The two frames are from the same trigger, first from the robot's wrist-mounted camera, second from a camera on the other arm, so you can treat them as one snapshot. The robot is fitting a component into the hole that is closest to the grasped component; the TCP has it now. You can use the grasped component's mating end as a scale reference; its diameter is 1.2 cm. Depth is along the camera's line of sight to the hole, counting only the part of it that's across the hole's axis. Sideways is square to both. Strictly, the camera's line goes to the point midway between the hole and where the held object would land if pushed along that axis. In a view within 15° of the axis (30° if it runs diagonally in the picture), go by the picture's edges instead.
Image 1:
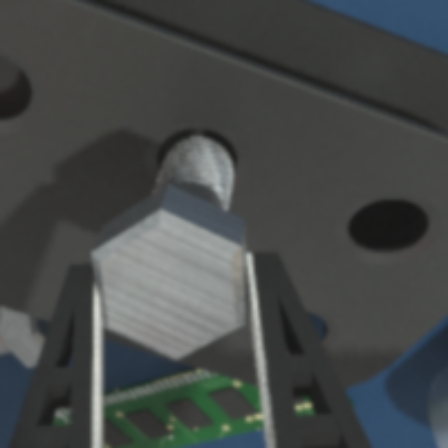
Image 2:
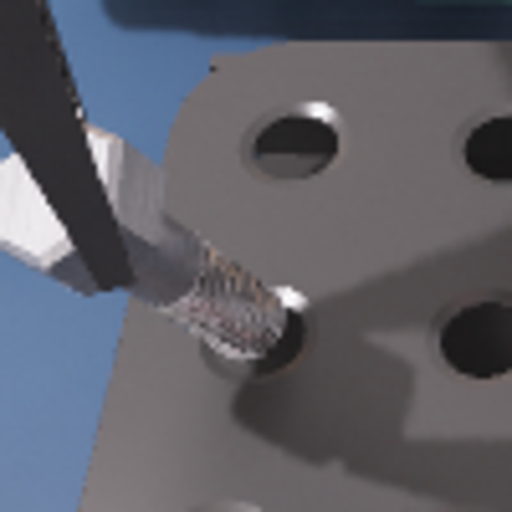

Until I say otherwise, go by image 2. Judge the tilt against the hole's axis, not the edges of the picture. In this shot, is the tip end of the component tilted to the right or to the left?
It's tilted to the right.
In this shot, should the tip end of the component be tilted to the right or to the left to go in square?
It should be tilted to the left.
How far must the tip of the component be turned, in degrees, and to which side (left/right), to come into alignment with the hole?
21 degrees, left
